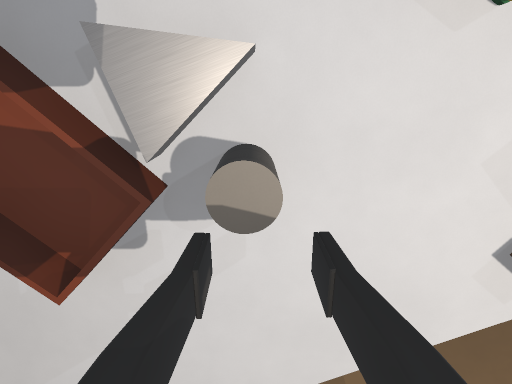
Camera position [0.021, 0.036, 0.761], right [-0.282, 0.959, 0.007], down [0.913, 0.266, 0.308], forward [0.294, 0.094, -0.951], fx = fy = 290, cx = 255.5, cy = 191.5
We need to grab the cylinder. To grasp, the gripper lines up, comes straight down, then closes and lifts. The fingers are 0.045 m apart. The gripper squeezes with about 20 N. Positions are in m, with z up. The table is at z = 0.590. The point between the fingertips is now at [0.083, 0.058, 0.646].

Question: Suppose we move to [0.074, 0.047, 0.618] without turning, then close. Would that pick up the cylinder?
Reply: Yes

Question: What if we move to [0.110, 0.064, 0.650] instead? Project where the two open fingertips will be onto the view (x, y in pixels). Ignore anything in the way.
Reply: [210, 310] and [307, 309]

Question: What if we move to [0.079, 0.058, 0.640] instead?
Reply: [215, 238] and [313, 237]
